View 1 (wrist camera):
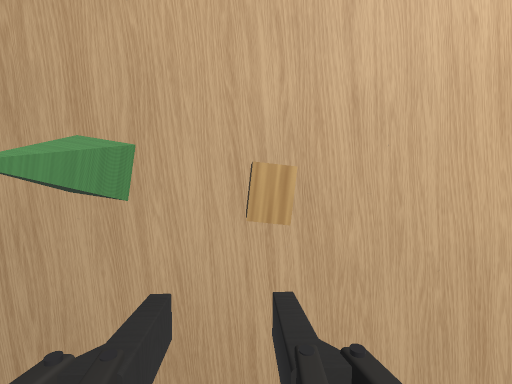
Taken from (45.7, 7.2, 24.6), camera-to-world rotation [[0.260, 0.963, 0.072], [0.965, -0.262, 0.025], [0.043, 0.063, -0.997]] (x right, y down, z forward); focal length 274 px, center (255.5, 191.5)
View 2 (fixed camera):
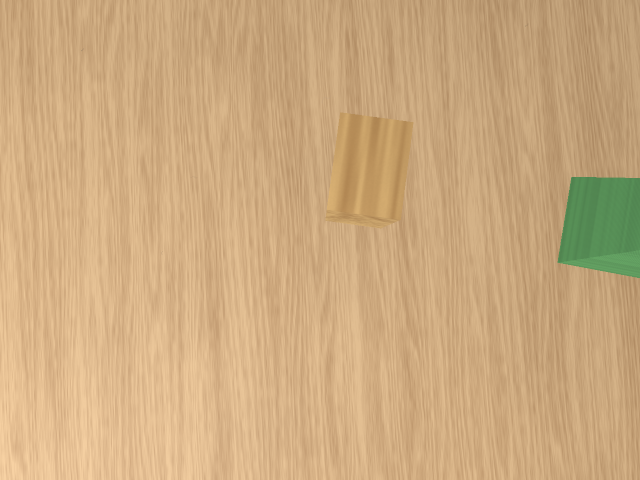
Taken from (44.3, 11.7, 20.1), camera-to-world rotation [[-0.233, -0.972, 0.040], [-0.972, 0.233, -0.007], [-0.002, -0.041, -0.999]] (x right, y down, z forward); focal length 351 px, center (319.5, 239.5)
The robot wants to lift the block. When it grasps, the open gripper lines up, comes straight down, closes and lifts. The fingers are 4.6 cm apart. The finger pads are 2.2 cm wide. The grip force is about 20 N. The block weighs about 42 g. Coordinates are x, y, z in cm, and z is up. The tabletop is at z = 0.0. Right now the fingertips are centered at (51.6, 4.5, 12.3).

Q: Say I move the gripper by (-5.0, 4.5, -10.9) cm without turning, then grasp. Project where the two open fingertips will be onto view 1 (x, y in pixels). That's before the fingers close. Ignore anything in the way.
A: (241, 179) and (295, 179)

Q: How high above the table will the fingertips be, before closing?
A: 1.5 cm

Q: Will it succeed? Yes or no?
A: Yes

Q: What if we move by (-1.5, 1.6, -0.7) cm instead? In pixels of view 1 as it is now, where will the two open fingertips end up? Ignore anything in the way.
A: (200, 270) and (295, 269)

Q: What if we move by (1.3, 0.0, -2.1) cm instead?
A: (189, 319) and (274, 317)

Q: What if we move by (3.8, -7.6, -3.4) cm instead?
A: (78, 383) and (158, 381)

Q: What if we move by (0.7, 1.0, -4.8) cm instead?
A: (210, 284) and (283, 282)
